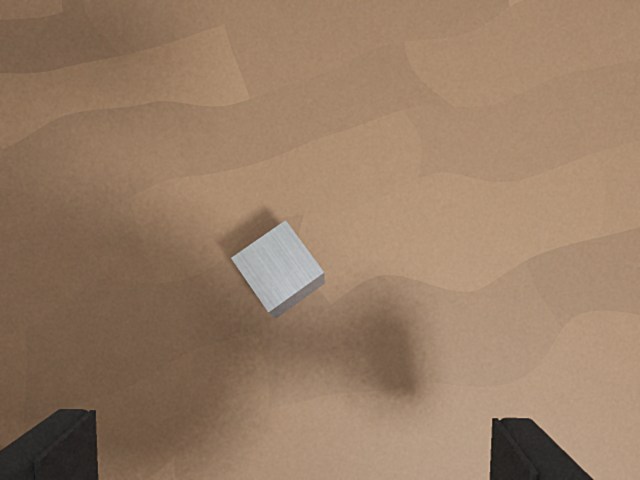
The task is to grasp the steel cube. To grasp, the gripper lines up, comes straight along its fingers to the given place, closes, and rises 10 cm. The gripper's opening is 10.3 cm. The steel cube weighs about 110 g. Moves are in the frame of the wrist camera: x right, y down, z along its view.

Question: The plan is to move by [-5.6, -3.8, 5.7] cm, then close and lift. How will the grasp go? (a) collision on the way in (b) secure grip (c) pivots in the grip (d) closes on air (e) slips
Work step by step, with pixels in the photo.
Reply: Open fingertips: [20, 289] and [288, 292]
Their height above the table: 1.2 cm
Way in: a finger hits the steel cube at [285, 299].
Answer: a
